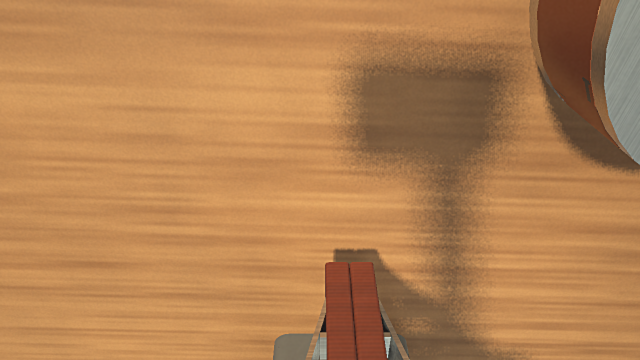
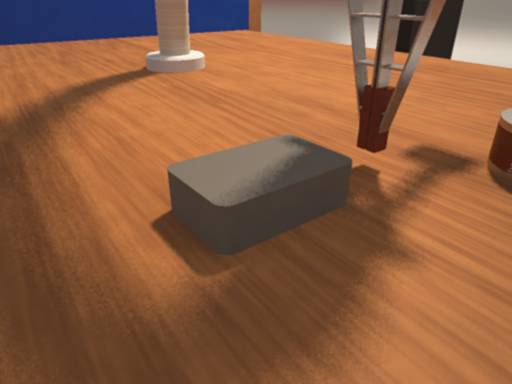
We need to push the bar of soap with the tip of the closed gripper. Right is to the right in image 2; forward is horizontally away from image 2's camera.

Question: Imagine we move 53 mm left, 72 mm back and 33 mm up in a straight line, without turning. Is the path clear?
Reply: Yes.
